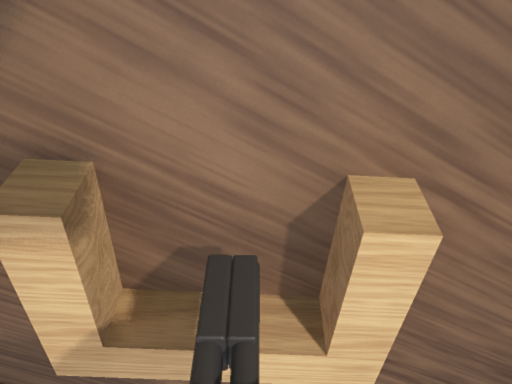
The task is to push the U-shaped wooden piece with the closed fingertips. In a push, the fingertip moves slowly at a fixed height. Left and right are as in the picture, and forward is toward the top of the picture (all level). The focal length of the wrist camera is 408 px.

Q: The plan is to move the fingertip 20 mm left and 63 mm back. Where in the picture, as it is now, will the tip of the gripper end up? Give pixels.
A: (195, 362)

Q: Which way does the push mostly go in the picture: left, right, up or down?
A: down

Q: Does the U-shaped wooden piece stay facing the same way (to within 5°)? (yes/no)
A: yes
